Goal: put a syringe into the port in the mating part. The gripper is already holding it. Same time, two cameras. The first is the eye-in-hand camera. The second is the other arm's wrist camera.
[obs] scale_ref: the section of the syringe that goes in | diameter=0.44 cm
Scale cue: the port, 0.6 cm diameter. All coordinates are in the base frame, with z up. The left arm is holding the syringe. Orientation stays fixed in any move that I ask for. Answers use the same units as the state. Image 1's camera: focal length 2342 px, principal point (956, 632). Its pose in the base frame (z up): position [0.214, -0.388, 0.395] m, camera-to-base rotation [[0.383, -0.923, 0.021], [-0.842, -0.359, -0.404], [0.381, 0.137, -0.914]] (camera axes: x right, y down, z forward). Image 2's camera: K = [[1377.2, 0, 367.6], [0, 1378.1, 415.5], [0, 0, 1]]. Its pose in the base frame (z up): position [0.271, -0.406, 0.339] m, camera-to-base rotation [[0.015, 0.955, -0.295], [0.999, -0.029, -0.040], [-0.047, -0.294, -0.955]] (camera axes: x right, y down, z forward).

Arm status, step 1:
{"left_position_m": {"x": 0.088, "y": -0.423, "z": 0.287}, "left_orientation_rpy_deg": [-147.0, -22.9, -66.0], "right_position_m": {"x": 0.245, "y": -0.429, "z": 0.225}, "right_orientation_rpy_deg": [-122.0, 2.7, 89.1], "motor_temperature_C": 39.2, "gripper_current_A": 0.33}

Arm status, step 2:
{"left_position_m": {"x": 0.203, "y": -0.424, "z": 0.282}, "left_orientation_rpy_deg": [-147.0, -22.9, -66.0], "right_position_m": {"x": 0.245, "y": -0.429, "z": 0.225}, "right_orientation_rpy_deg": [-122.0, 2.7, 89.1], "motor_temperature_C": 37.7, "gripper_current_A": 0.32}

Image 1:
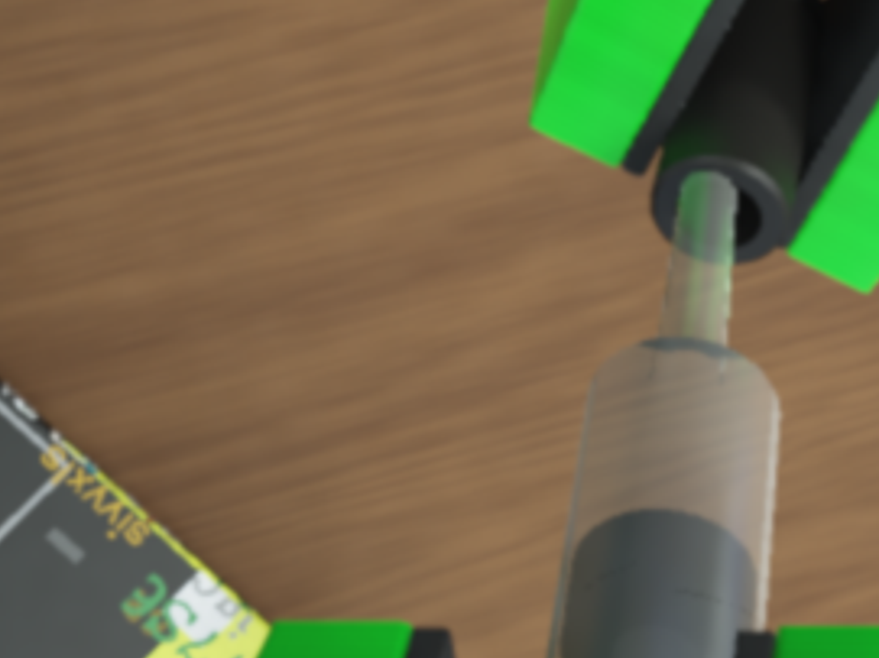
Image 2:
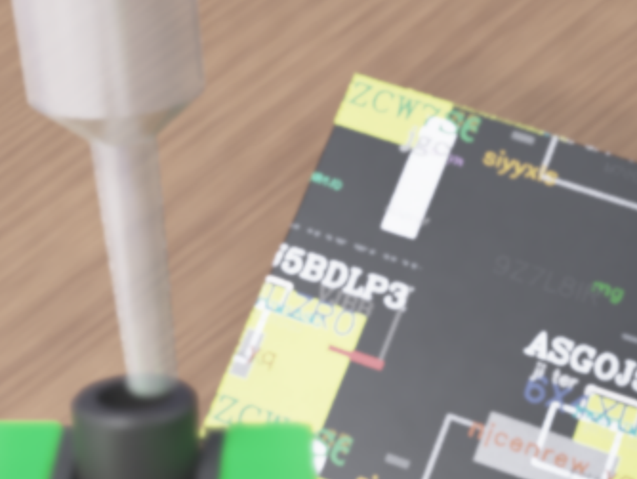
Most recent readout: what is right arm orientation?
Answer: [-122.0, 2.7, 89.1]
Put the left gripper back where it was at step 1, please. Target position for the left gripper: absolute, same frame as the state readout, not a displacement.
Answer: {"x": 0.088, "y": -0.423, "z": 0.287}
